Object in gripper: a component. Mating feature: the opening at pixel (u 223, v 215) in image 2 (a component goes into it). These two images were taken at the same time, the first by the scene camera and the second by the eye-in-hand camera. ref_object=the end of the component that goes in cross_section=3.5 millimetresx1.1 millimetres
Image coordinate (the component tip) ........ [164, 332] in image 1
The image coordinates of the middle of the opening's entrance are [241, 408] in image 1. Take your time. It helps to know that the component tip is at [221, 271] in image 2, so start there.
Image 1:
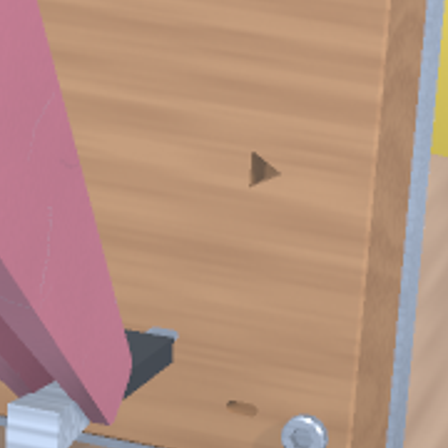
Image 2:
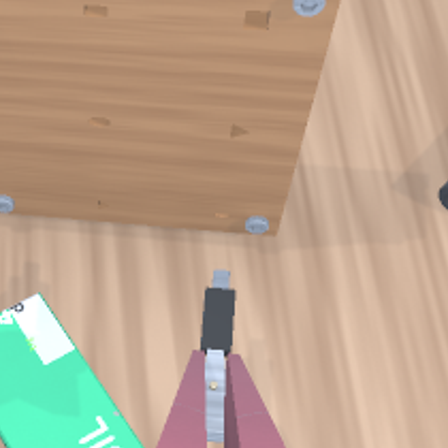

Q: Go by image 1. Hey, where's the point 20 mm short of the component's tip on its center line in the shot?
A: [96, 384]
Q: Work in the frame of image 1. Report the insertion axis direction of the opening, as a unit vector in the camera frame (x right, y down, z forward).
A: [0.49, -0.26, 0.83]
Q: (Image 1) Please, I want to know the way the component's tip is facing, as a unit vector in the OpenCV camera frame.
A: [0.50, -0.29, 0.82]
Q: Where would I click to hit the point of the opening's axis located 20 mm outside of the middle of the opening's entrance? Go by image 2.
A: [217, 285]
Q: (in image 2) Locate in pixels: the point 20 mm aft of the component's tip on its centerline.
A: [215, 355]
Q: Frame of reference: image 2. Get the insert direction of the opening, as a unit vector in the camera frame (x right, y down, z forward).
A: [0.14, -0.89, 0.44]
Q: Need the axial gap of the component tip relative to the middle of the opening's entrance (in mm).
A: 26.9
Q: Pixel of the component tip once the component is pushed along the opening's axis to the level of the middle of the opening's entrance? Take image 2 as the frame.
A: [229, 170]
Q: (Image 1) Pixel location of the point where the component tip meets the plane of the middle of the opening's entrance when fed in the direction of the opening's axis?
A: [250, 275]
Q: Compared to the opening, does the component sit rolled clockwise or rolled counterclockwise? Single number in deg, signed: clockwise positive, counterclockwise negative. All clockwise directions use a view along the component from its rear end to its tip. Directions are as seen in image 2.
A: -1
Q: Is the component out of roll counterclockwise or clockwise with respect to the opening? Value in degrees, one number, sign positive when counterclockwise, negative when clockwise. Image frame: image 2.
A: +1
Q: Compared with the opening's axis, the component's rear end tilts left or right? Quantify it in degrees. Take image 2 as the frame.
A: 0 degrees
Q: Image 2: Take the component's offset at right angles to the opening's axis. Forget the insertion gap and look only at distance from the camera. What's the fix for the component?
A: Move it away from the camera.
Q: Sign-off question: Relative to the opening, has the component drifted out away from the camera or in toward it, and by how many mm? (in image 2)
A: In toward the camera, 16.8 mm
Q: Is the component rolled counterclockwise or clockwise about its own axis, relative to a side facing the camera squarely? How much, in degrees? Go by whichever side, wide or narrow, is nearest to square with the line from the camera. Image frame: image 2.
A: Hard to tell from this view: probably between 44 degrees clockwise and 12 degrees counterclockwise. A closer look or another angle would help.
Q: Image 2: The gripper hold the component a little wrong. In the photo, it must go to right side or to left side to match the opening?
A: Left side
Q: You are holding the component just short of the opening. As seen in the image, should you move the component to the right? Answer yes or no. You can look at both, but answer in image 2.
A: No
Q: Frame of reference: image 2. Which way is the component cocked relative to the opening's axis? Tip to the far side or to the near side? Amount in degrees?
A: 2 degrees to the near side
